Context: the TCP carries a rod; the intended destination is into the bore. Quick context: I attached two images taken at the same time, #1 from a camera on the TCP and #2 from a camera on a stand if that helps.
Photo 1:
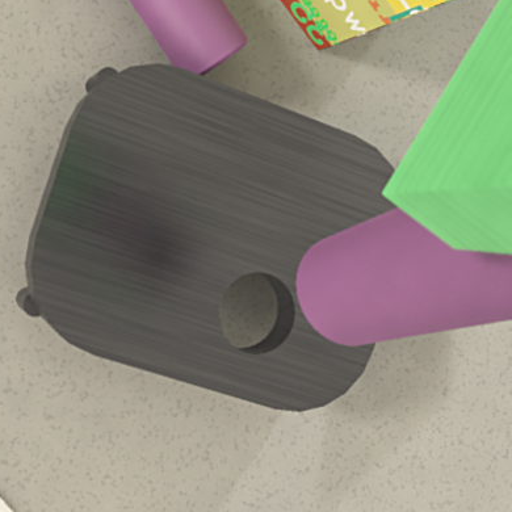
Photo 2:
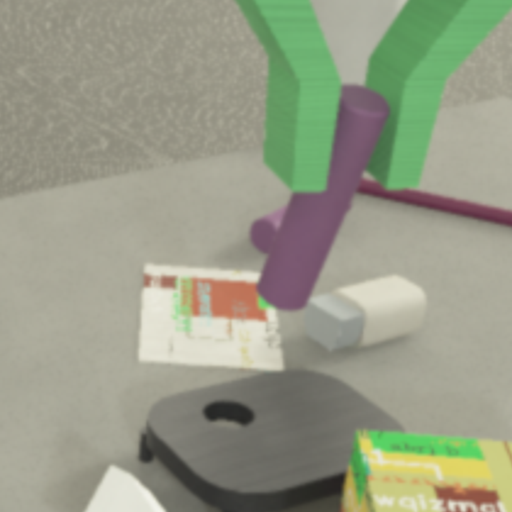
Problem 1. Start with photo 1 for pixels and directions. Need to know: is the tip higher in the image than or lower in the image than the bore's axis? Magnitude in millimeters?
Higher, 7.3 mm
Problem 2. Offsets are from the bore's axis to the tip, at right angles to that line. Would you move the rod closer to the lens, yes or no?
No
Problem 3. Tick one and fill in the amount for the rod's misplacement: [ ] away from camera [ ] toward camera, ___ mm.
Toward camera, 8.1 mm
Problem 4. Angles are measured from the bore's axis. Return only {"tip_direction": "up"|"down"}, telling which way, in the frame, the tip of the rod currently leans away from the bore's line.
{"tip_direction": "down"}
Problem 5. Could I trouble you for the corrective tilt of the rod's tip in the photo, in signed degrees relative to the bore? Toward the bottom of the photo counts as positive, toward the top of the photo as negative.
-14.3°
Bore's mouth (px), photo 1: (257, 313)
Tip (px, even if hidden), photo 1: (343, 290)
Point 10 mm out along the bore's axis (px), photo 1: (280, 319)
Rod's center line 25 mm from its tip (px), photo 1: (454, 258)
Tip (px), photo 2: (280, 295)
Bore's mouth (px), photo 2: (228, 413)
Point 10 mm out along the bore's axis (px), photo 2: (232, 386)
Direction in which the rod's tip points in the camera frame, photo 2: [-0.22, 0.72, 0.66]
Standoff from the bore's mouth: 43.2 mm
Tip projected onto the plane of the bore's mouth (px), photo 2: (262, 418)
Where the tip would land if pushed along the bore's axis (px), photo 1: (229, 269)
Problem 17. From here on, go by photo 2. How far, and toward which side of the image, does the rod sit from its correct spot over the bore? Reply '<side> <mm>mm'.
right 10.9mm
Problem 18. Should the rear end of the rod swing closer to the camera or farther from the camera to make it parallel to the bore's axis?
Farther
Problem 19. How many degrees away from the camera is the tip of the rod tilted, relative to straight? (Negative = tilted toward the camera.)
8.9°
